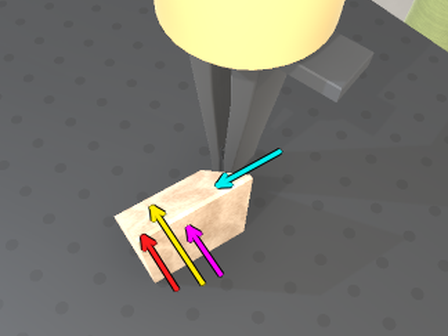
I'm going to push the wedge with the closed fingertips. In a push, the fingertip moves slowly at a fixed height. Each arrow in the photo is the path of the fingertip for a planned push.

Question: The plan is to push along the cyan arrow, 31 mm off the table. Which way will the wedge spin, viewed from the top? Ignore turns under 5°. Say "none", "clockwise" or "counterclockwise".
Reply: none
